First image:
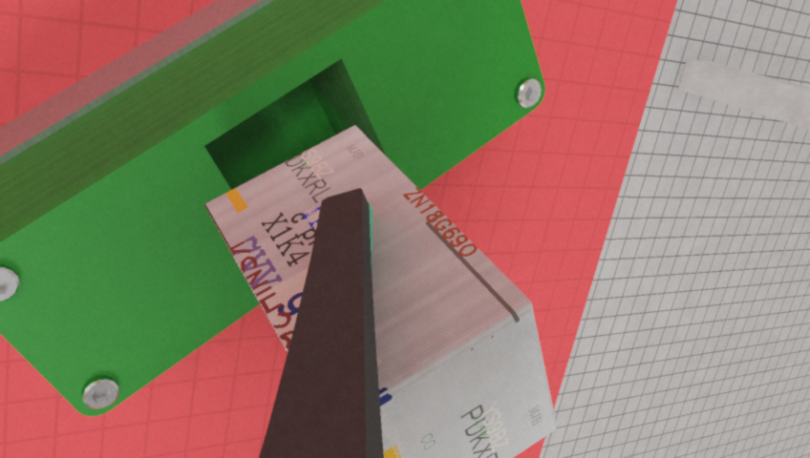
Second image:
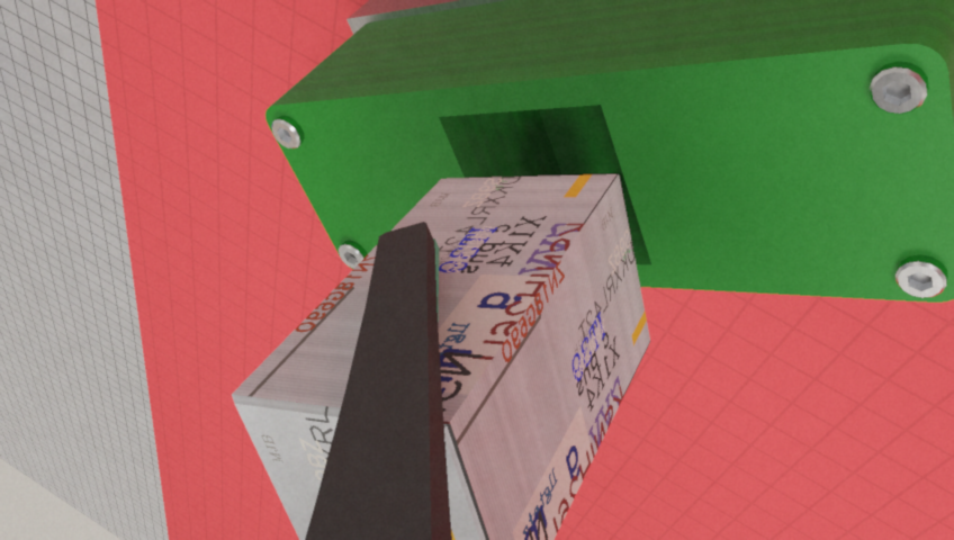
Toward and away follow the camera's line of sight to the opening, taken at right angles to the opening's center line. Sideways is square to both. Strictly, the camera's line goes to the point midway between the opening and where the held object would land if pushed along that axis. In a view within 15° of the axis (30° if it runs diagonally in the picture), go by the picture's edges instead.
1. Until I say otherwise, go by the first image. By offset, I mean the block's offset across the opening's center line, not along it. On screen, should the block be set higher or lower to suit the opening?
higher

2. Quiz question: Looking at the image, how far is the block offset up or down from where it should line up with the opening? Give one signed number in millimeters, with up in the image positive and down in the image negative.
-8.5 mm

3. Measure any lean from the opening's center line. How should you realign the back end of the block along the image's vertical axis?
Tilt it up

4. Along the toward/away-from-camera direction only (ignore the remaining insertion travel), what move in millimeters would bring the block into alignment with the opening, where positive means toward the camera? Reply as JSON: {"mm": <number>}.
{"mm": -3.2}

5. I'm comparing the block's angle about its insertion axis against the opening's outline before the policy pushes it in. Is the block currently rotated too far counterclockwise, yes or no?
No.

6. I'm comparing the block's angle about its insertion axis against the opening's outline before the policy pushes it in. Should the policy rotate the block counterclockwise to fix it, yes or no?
Yes.
